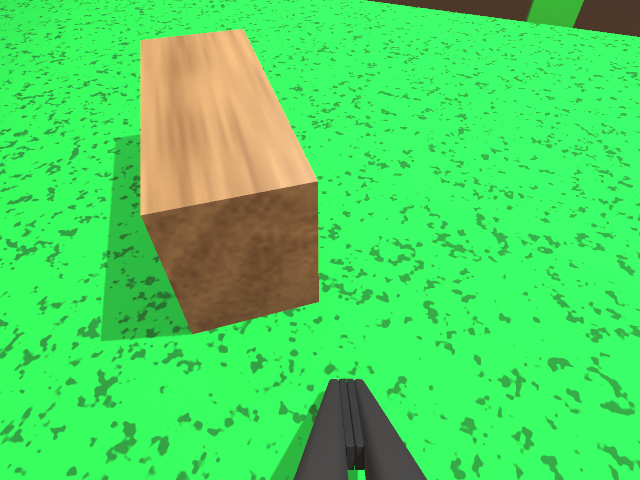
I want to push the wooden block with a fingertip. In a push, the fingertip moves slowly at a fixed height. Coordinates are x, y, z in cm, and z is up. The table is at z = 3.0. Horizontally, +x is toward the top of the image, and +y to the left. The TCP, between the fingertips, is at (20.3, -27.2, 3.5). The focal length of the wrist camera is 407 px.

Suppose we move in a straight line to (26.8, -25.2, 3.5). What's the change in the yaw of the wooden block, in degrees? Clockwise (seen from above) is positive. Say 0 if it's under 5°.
-7

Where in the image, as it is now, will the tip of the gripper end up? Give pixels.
(295, 246)

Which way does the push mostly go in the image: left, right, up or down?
up

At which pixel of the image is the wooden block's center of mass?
(221, 159)

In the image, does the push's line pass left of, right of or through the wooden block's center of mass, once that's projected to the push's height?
Right of it

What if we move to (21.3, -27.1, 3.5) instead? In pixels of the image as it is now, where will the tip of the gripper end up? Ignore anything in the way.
(340, 360)

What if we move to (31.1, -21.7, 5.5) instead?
(223, 153)
